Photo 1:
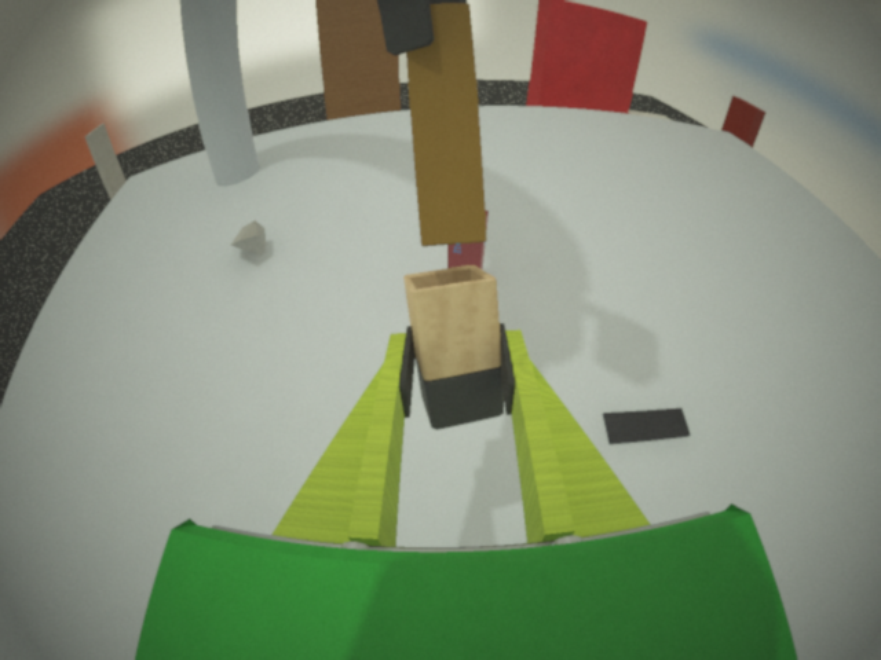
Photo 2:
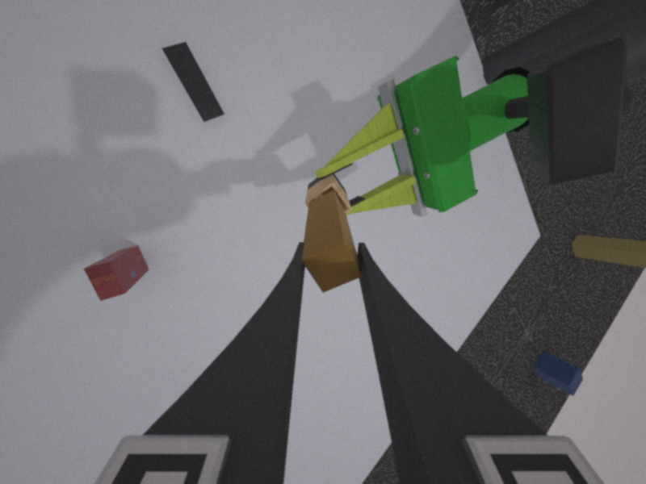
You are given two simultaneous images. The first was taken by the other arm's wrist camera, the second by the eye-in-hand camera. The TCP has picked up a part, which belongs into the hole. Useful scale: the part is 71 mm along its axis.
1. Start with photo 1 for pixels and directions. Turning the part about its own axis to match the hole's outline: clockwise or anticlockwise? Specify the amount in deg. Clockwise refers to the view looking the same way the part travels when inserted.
anticlockwise, 9°

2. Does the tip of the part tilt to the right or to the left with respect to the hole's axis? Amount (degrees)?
left, 2°

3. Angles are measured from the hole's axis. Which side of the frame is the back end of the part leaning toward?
Right

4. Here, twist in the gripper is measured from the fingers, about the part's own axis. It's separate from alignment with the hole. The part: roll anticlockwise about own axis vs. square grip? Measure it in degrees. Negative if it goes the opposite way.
28

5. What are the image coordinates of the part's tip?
[452, 240]

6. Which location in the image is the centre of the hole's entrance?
[446, 276]

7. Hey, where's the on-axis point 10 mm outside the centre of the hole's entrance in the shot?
[443, 243]

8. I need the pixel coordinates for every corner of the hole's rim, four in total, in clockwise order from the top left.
[409, 275], [469, 266], [488, 277], [418, 288]

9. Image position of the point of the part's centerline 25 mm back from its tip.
[446, 156]

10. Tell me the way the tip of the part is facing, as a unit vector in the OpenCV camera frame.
[0.07, 0.92, 0.37]

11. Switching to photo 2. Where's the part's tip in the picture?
[327, 208]

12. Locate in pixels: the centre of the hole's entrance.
[328, 206]

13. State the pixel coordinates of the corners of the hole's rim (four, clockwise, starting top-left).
[308, 203], [331, 186], [348, 209], [325, 224]

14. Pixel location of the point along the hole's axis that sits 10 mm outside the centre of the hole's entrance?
[328, 211]

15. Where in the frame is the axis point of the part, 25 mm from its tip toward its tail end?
[328, 223]

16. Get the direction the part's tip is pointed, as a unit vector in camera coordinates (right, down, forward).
[-0.01, -0.46, 0.89]

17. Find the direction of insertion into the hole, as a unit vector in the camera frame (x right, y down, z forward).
[-0.01, -0.50, 0.87]

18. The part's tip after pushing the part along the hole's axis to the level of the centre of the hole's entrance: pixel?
[327, 202]

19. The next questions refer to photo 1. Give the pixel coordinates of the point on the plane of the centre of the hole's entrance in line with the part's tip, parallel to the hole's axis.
[455, 275]

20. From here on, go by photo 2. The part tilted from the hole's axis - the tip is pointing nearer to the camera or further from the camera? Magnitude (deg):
further, 2°

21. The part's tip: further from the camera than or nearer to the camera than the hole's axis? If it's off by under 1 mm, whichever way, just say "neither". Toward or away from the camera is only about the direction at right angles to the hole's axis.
nearer

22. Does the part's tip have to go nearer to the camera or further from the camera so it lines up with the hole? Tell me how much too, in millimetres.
further, 3 mm
